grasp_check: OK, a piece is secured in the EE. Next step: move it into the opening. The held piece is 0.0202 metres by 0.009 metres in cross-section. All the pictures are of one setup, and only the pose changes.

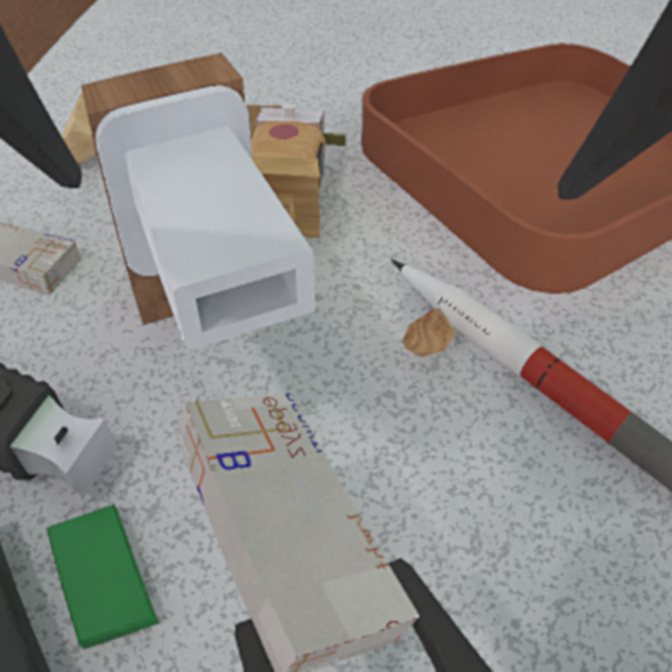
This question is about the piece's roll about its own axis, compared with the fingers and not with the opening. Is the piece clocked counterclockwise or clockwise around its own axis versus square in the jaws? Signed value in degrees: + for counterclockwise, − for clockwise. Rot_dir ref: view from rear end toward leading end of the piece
-21
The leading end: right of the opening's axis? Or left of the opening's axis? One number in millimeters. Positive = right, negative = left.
-12
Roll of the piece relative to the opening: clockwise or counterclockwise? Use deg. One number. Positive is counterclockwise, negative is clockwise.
-21

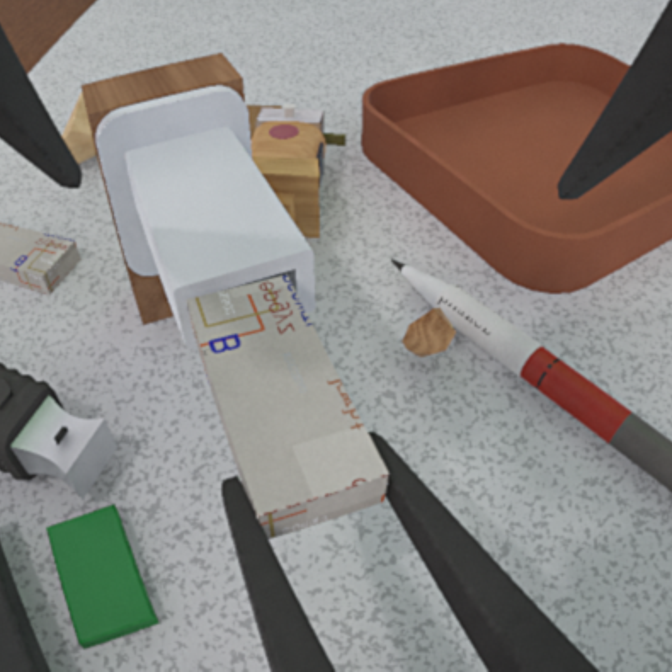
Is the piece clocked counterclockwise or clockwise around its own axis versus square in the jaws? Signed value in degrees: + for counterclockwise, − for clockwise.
5
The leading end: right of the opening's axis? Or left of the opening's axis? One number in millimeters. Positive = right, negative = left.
-2
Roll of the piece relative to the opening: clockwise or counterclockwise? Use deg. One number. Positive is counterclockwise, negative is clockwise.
-1
